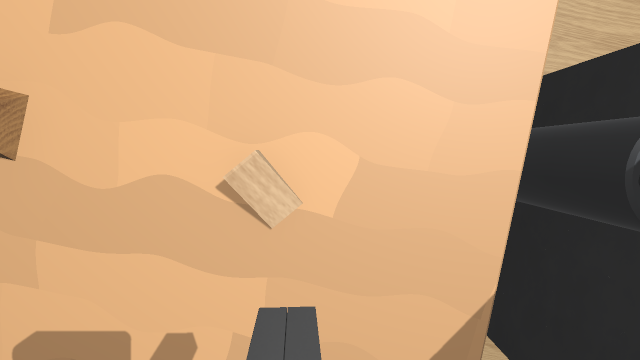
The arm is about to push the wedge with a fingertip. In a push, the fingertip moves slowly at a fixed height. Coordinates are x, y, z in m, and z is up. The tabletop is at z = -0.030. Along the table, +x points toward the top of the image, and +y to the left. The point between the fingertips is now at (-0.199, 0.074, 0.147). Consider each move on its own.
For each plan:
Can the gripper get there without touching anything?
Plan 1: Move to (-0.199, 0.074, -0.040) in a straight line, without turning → No.
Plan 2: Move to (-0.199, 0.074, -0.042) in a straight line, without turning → No.
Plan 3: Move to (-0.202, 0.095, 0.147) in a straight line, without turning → Yes.
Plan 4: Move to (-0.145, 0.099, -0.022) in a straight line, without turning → No.
